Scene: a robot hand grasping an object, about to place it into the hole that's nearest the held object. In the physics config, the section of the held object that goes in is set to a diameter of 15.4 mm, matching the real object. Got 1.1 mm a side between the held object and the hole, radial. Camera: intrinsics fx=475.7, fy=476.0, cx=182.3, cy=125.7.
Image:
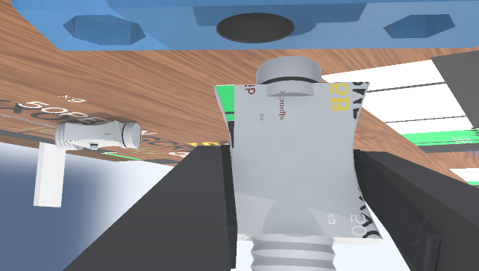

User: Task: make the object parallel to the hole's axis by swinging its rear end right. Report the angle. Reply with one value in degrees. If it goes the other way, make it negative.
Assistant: -1

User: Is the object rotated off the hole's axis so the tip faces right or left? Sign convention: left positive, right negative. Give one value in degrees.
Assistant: 1

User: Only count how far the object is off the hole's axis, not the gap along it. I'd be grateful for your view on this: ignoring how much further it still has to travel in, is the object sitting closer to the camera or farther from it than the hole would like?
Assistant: farther

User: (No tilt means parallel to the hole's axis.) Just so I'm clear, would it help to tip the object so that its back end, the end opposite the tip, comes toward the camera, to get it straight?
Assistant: No

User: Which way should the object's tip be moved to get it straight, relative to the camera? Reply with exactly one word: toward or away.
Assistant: toward

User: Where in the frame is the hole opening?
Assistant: (254, 29)

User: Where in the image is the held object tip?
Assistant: (288, 70)

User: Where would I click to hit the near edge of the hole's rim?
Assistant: (253, 13)

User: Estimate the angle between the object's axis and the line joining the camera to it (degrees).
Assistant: 64

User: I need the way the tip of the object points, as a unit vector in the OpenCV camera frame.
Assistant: [0.05, -0.94, 0.33]

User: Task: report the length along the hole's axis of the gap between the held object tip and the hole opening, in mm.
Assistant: 8.0

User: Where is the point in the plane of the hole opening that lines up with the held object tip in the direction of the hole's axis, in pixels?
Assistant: (288, 39)

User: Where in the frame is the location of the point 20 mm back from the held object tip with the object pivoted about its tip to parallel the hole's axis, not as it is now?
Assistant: (288, 152)
